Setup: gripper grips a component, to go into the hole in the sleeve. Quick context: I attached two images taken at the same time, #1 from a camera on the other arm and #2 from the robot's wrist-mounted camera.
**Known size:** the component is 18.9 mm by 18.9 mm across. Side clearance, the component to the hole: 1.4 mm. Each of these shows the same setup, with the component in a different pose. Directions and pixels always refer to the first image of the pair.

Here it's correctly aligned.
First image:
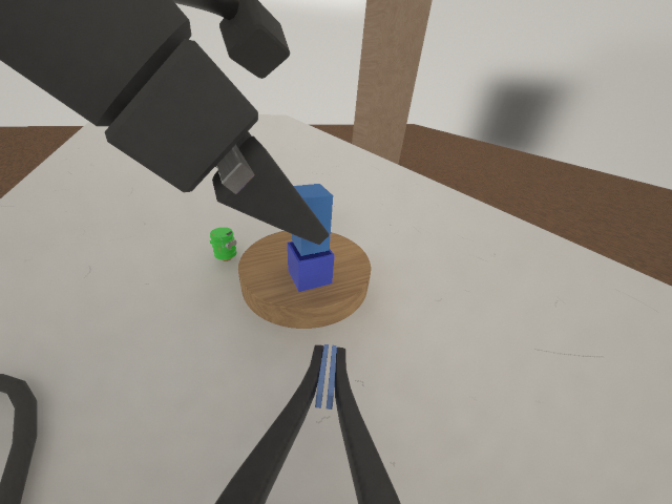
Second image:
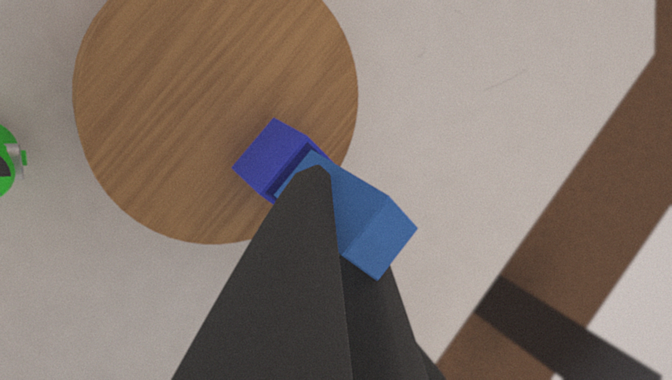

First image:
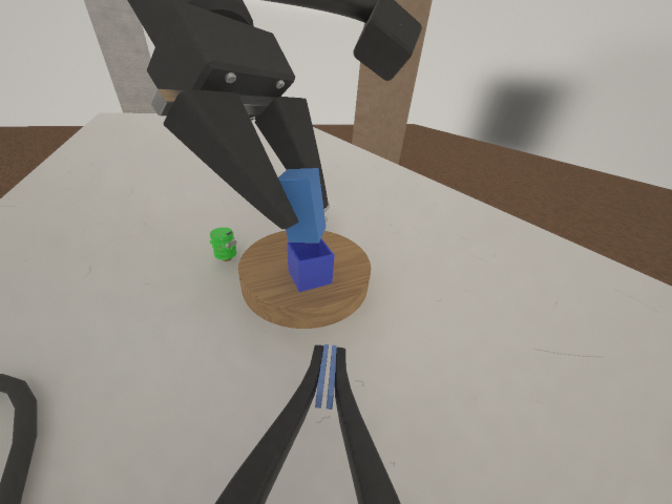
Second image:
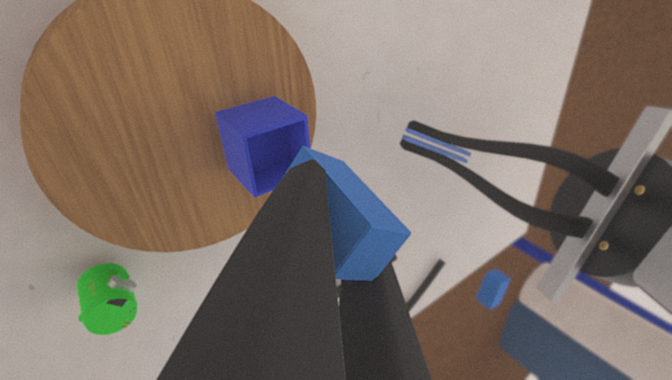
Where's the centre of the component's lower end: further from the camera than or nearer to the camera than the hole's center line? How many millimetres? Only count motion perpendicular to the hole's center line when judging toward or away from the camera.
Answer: Nearer, 4.1 mm
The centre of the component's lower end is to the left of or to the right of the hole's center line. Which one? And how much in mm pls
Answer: Left, 1.5 mm
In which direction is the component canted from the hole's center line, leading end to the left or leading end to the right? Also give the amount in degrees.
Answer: Right, 10°
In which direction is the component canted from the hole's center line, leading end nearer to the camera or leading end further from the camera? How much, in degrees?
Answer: Nearer, 2°
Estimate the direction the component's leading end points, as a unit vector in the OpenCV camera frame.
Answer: [0.10, 0.83, 0.55]
